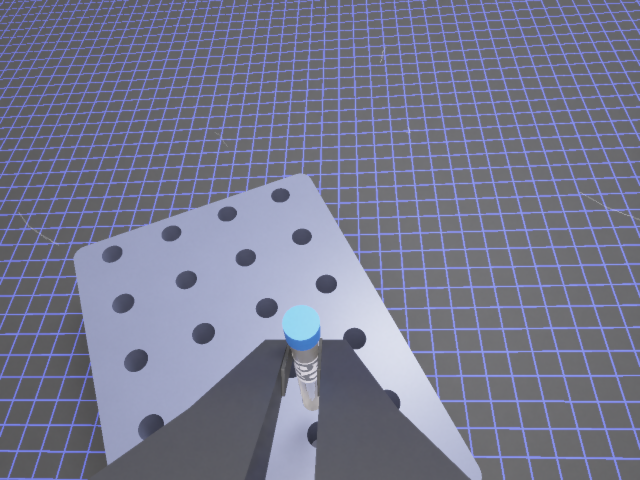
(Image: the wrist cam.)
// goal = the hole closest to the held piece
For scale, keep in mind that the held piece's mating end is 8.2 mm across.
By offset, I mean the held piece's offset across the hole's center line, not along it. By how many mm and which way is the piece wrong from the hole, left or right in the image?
3 mm left

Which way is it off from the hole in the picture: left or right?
Left

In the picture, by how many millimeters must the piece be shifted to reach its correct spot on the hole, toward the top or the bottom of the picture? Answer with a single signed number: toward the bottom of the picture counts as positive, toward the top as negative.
+9 mm
